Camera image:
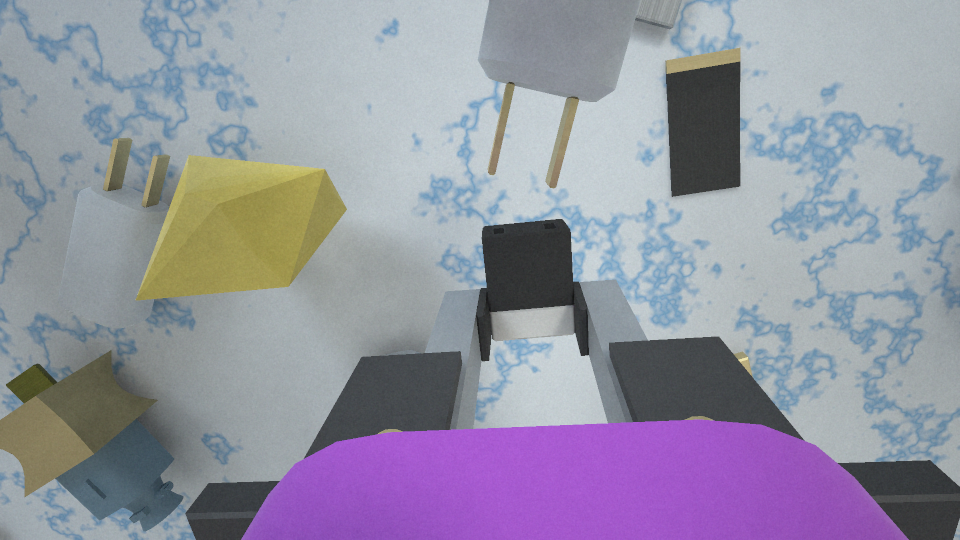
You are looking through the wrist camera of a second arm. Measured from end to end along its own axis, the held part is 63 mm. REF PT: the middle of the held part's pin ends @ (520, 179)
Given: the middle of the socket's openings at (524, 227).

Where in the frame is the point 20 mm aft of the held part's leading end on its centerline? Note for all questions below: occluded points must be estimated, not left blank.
(544, 79)
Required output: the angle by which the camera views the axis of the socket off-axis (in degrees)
78
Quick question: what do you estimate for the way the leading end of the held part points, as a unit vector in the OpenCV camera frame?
[-0.21, 0.93, 0.31]
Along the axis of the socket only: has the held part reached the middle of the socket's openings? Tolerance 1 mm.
No
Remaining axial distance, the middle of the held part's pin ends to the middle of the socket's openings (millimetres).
14 mm
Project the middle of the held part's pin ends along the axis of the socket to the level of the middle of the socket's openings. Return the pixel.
(525, 242)
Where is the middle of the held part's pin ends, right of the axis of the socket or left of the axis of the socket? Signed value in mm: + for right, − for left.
0
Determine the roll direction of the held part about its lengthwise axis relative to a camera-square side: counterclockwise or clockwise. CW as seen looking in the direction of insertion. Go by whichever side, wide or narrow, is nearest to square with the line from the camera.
Counterclockwise
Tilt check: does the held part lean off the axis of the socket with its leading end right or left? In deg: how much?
18 degrees left
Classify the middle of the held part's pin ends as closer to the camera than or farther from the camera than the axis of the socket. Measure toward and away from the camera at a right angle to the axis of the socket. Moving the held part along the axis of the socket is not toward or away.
Closer
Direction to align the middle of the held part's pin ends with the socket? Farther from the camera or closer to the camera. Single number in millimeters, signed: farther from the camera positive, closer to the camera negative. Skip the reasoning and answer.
15
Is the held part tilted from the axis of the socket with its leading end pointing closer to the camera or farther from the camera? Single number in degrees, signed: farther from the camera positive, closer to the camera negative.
0
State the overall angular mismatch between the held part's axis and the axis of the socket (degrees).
18
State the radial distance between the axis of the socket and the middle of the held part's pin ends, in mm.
15
